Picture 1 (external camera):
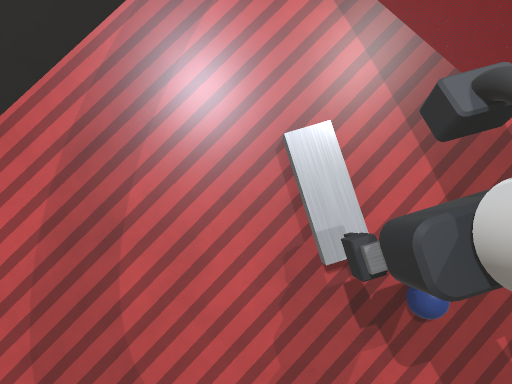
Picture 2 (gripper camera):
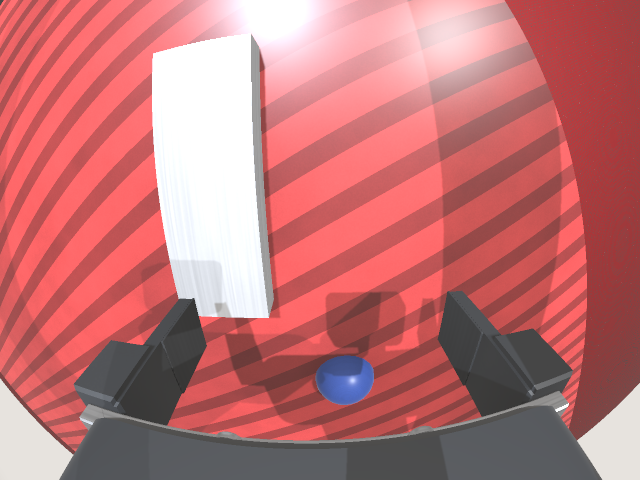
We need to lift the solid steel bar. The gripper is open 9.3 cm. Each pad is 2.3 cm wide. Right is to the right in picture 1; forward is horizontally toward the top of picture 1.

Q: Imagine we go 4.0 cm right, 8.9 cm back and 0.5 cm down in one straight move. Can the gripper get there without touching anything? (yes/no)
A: yes
